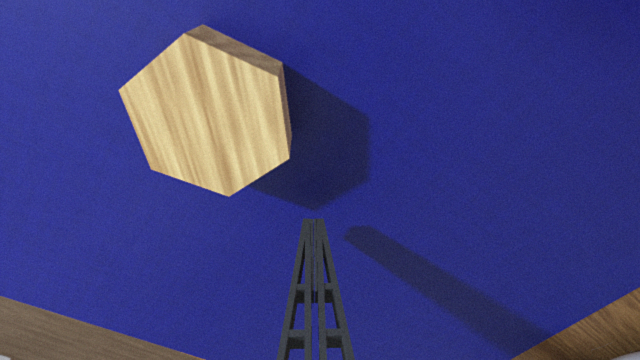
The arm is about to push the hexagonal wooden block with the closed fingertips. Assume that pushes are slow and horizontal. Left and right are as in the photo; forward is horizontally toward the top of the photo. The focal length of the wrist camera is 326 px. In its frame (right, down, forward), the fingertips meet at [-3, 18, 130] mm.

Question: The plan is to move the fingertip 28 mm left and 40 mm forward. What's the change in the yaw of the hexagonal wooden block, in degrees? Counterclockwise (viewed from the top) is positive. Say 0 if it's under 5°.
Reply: 0
